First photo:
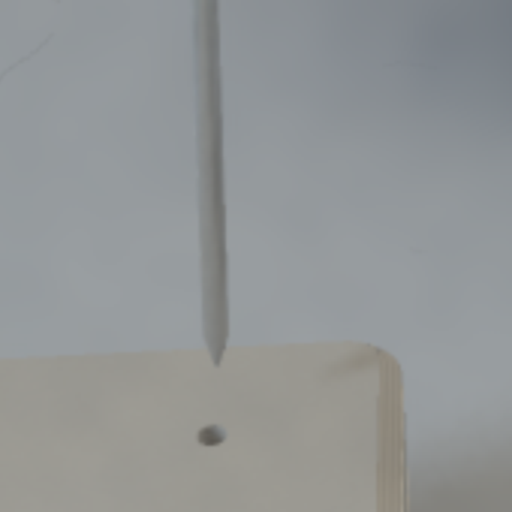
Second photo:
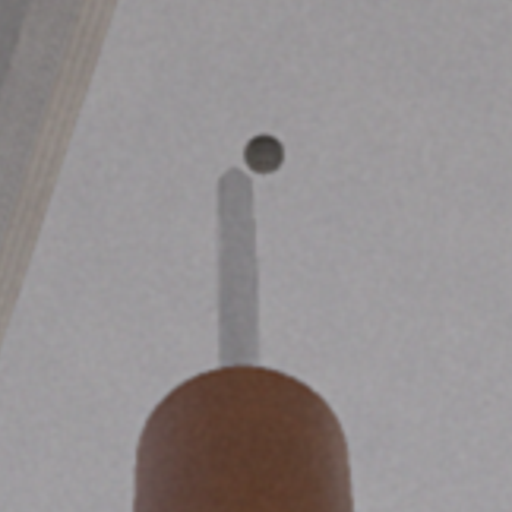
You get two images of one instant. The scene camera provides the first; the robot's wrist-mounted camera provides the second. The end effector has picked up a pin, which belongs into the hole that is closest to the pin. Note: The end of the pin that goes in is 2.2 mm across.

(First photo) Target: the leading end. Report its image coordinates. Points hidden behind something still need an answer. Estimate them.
[217, 366]
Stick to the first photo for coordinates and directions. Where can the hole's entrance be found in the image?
[212, 435]
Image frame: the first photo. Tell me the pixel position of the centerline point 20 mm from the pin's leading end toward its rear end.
[210, 168]
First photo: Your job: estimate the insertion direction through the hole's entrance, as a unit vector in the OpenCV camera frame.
[-0.01, 0.89, 0.46]
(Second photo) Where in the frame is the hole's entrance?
[264, 154]
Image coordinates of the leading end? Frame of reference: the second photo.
[234, 168]
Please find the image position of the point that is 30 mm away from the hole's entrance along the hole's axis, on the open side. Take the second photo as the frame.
[282, 375]
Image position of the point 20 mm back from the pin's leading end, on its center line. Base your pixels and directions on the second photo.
[237, 298]
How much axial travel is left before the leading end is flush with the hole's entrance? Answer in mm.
5 mm
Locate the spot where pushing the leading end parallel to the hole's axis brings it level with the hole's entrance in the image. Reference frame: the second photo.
[232, 133]
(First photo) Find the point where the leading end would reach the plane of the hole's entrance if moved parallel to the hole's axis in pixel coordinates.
[221, 416]
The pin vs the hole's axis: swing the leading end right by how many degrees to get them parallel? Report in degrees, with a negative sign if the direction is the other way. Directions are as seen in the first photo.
2.4
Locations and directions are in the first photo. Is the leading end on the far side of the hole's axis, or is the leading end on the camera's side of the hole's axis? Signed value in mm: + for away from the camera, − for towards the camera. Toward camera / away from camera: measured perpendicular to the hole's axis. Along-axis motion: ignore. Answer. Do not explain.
2
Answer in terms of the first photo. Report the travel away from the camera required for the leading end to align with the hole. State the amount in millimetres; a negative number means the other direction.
-2
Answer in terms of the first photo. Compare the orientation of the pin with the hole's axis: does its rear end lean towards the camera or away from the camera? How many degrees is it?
1.5° away
